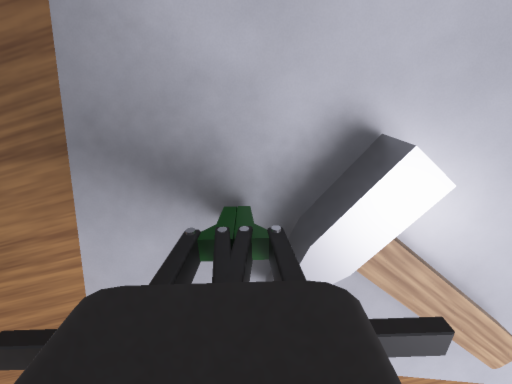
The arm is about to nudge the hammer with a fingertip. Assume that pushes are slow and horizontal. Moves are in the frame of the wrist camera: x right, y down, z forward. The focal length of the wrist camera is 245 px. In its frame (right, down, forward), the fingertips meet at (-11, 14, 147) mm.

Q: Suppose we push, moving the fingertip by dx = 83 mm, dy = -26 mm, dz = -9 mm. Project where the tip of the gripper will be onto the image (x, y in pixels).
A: (384, 170)

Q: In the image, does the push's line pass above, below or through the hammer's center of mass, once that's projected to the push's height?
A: Above it

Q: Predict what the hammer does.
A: It slides, and turns clockwise by about 20° (seen from above).

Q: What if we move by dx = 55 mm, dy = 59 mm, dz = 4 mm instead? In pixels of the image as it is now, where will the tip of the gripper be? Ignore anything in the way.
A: (327, 310)
